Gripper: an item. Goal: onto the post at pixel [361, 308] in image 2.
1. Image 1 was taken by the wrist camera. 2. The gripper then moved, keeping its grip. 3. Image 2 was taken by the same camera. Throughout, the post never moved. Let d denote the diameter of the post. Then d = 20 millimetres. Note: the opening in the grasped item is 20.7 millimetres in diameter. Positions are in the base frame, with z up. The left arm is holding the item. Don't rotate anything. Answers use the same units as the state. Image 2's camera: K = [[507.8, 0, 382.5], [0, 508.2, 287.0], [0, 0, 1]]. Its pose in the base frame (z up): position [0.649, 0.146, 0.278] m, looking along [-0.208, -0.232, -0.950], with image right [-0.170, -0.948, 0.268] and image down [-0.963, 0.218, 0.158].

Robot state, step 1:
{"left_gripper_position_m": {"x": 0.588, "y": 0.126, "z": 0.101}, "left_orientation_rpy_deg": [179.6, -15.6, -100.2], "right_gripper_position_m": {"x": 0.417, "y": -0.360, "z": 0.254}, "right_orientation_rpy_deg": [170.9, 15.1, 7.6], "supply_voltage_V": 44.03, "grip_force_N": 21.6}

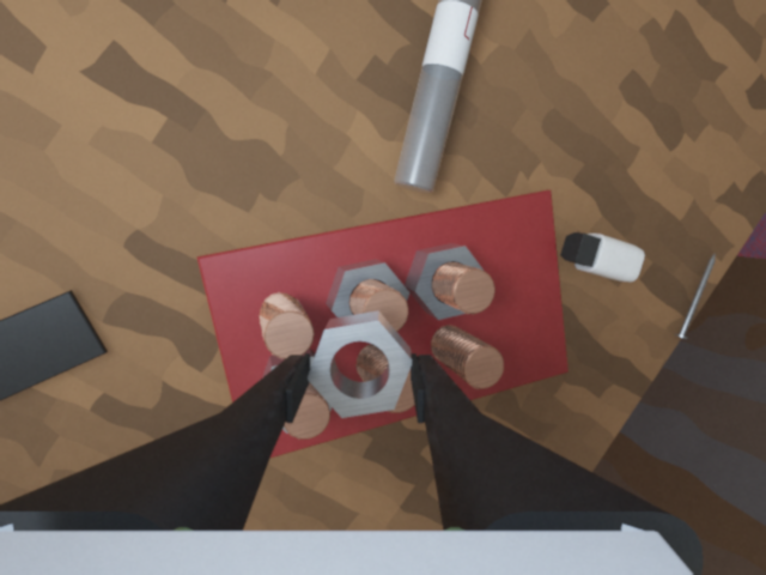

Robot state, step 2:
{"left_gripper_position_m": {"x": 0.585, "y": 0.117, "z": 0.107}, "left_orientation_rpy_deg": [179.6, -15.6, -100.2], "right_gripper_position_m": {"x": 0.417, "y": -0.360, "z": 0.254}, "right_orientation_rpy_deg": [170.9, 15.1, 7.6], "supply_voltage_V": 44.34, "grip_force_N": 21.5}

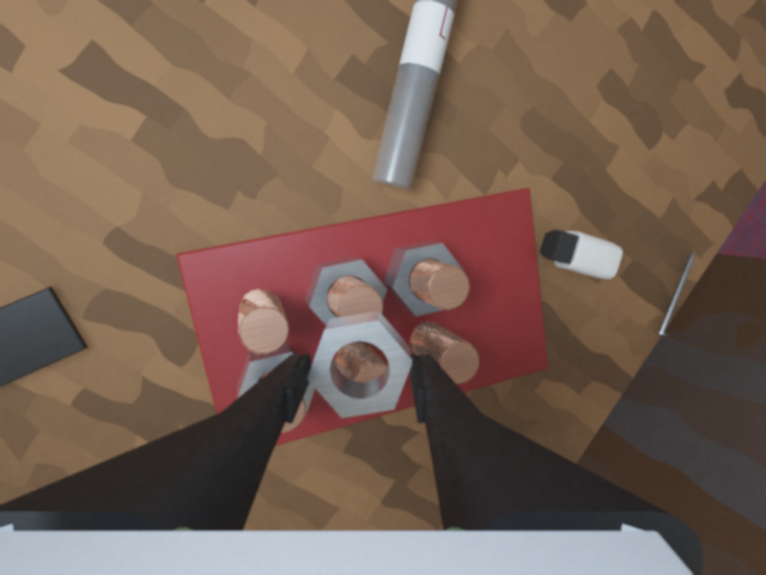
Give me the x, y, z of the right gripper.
{"x": 0.417, "y": -0.360, "z": 0.254}
